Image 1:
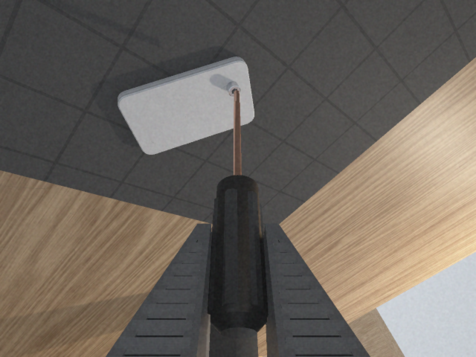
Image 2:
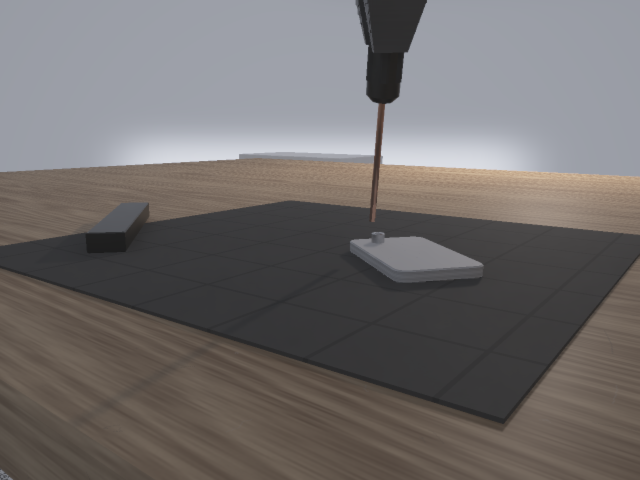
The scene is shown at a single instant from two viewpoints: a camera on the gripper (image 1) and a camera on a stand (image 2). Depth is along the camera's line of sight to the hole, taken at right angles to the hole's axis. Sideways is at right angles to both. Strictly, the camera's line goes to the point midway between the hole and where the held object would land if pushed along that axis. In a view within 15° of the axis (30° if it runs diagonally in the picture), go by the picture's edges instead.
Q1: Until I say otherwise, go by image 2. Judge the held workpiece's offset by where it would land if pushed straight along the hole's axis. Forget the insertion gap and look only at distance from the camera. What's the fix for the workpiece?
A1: Move it away from the camera.
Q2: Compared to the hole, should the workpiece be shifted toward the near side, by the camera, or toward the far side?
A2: Toward the far side, 1 mm.
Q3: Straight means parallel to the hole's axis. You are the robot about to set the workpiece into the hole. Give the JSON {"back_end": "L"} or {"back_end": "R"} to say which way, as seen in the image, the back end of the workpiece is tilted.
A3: {"back_end": "R"}
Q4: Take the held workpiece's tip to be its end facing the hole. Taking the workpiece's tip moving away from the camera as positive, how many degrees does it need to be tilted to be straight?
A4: -16°
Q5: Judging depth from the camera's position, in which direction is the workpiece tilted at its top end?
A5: Toward the camera's position
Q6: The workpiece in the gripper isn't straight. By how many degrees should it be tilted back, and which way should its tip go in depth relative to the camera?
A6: 16°, tip toward the camera
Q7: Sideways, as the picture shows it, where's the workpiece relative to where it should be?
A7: Too far left
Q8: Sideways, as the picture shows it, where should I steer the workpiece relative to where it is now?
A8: Further right
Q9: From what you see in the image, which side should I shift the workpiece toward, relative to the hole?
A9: The right
